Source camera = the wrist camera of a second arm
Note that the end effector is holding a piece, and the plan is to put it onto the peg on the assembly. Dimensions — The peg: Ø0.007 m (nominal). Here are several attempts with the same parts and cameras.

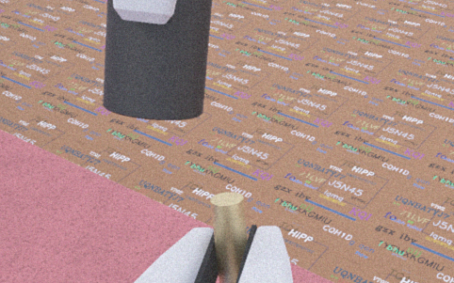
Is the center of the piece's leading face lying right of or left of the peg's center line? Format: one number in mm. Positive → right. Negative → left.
-12.3

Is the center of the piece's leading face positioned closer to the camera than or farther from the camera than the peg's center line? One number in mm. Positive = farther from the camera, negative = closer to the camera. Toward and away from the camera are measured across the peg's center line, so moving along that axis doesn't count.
-3.2
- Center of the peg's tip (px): [226, 198]
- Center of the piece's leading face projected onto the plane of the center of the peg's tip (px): [168, 212]

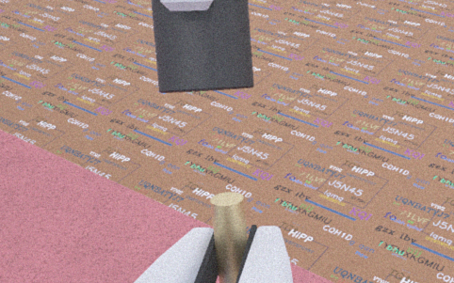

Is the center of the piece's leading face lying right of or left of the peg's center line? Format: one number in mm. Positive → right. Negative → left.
-1.7
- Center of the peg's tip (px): [226, 198]
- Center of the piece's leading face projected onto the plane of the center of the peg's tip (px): [218, 199]

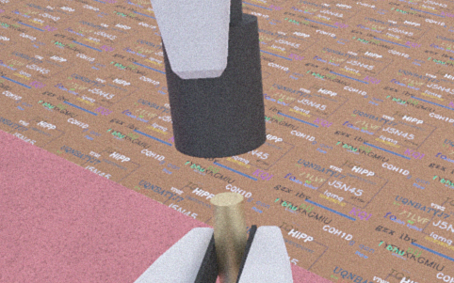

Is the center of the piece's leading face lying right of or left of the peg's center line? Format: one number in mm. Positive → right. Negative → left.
0.0

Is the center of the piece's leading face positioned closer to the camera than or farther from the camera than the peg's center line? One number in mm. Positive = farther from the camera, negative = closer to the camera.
0.0
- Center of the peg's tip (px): [226, 198]
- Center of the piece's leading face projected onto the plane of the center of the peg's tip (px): [226, 198]

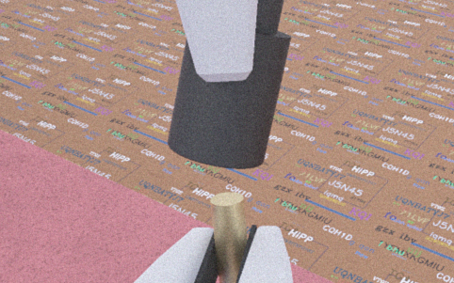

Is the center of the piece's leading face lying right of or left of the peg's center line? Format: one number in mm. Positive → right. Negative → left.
-1.2

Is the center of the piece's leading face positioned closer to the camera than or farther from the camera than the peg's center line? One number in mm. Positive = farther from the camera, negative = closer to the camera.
-8.7
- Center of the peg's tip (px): [226, 198]
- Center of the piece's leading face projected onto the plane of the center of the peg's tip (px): [222, 217]

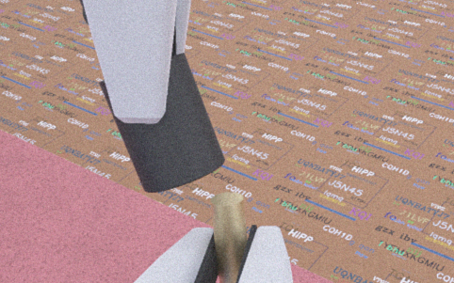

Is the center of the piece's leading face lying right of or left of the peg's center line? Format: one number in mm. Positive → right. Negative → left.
-8.2

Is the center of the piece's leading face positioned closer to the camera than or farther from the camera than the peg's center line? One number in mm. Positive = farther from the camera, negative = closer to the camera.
+8.0
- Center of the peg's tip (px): [226, 198]
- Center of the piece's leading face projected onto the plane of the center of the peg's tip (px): [187, 188]

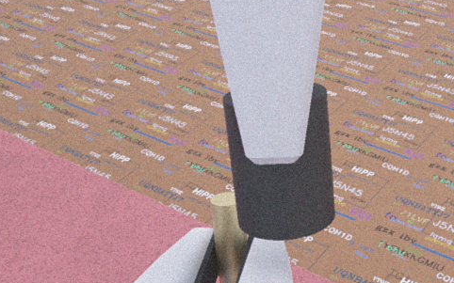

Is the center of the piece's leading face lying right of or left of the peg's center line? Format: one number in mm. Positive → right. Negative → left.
+11.7

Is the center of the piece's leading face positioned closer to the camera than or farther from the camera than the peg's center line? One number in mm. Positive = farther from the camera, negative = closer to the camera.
-15.5
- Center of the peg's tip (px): [226, 198]
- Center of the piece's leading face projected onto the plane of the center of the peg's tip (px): [287, 226]

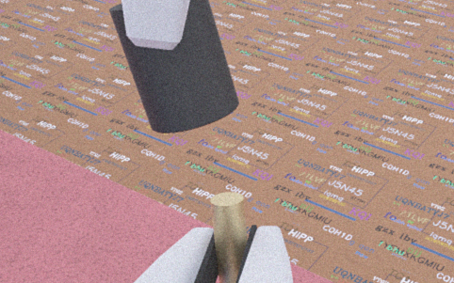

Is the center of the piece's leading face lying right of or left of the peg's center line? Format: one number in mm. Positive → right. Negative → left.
-4.5

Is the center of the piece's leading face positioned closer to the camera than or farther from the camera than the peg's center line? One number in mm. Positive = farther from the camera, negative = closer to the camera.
+3.8
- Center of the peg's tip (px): [226, 198]
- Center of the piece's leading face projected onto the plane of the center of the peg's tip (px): [204, 194]

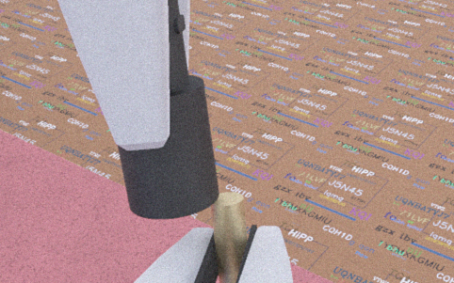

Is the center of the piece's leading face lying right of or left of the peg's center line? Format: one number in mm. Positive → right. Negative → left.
-10.7
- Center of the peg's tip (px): [226, 198]
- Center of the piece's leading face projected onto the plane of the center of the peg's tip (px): [175, 202]
